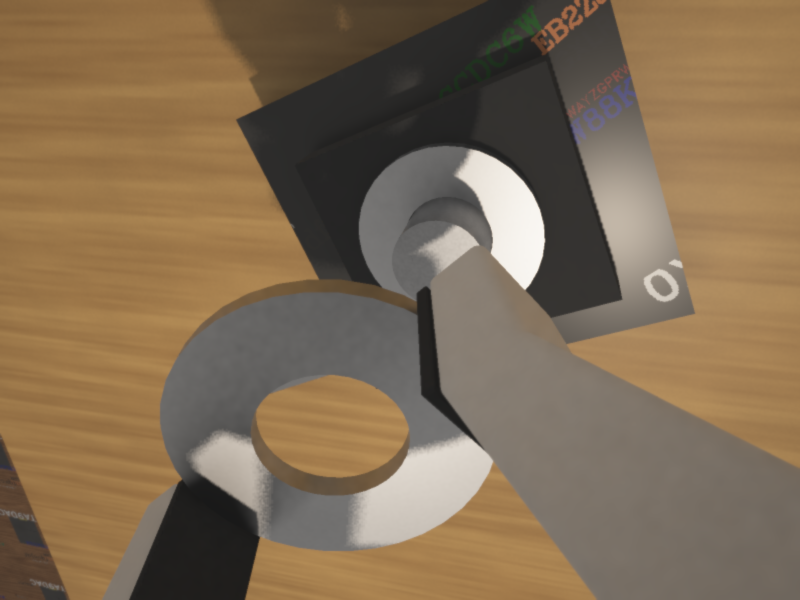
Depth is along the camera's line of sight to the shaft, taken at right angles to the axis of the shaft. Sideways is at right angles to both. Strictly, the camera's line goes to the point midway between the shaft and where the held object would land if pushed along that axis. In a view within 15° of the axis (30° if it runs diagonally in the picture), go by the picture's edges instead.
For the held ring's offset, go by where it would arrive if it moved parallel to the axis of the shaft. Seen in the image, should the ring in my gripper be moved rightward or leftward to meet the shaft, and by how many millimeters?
Rightward, 6 mm
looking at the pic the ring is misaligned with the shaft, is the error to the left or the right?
to the left
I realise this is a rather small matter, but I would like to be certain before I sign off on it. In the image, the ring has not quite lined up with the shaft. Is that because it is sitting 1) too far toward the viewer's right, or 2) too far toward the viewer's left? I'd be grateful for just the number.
2
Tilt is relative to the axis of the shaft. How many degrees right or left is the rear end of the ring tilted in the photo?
12° right.
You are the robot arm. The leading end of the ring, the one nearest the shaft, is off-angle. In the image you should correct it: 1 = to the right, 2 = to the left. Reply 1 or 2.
1
